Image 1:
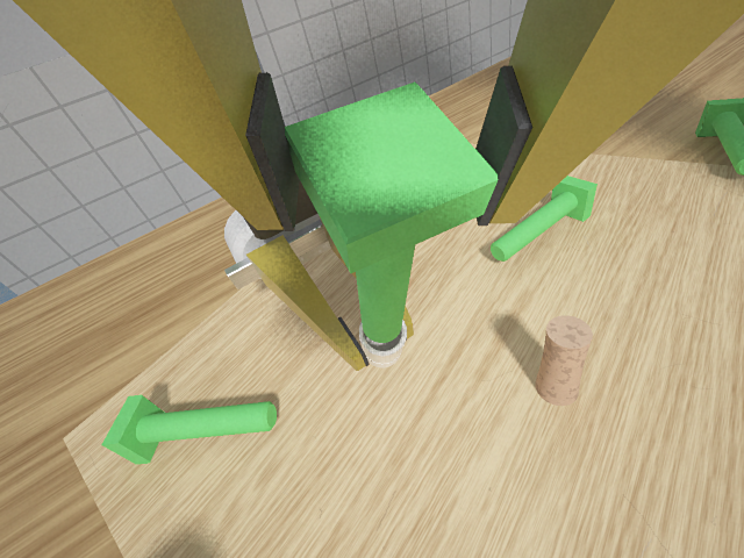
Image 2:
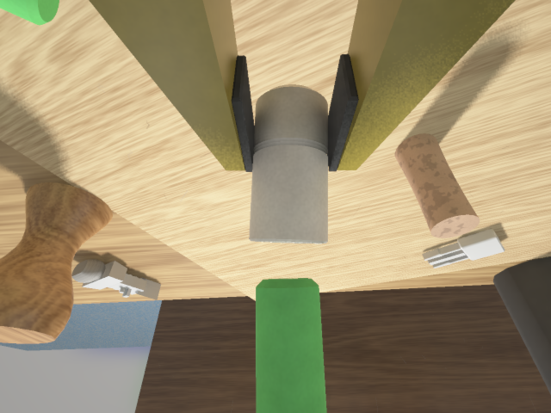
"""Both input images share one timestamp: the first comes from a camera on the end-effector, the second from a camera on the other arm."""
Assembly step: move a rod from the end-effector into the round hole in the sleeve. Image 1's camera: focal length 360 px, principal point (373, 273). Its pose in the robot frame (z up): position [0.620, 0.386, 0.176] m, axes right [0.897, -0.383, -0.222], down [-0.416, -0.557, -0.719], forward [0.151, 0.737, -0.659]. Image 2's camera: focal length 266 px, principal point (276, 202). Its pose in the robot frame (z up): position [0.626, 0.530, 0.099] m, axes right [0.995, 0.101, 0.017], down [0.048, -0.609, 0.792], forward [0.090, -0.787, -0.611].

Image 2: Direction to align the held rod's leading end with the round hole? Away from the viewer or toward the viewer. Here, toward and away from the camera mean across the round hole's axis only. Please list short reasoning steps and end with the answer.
Image 2: tip at (286, 278), round hole at (288, 242)
Image 1: tip at (381, 325), round hole at (382, 331)
Let g be the gap along the axis, d the offset away from image 2's camera, and s the offset to the right in image 2
s ≈ -0.1 mm
In image 2 it looks 8.3 mm out along the axis: 1.0 g + 0.02 d = 8.3
In image 1 it looks 2.3 mm out along the axis: 0.22 g - 0.78 d + 0.59 s = 2.3
Solving: g = 8.3 mm, d = -0.7 mm
So: Away
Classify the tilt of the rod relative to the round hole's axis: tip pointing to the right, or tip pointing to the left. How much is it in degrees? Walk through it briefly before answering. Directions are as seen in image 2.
Tip at (286, 278)
20 mm back along its center line: (290, 377)
If it were straight, that would be at (284, 373)
The difference has a component of 5.6 px to the right
At about 4.68 px/mm, that's 5.6 / 4.68 = 1.2 mm
Its rear end leans asin(1.2 / 20) = 3° that way, so its tip points to the left
So: 3° left
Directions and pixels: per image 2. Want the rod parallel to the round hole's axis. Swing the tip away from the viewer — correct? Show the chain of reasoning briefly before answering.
If it were straight, the rod would be seen about 96° from end-on
It's seen about 91° from end-on
Its rear end leans 96 - 91 = 5° toward the viewer, so its tip points away from the viewer
So: No
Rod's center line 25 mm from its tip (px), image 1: (382, 297)
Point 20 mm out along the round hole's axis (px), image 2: (285, 332)
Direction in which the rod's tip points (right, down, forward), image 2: [-0.02, -0.97, 0.25]
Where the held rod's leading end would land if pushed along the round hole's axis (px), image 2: (287, 242)
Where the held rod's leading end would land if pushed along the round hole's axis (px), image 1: (381, 330)
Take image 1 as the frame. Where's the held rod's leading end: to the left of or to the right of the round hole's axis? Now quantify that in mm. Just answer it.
0.4 mm left
